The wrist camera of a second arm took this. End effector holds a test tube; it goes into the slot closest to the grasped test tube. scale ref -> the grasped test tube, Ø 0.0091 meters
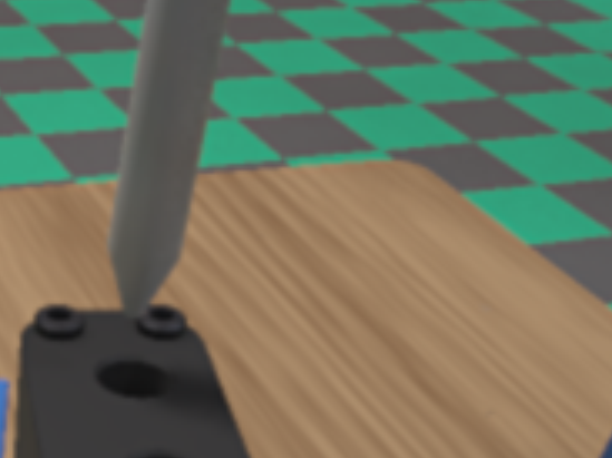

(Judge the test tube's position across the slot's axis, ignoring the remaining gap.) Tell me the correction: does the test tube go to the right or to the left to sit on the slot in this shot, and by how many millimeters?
To the right, 1.2 millimeters
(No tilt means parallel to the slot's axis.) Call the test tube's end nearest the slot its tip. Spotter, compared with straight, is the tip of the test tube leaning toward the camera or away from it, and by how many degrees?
Toward the camera, 8°
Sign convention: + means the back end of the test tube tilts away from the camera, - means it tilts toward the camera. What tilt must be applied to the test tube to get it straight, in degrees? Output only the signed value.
-8
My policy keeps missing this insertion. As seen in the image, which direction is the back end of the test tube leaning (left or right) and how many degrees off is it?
Right, 3 degrees
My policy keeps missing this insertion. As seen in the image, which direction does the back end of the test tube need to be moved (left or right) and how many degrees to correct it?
Left, 3 degrees
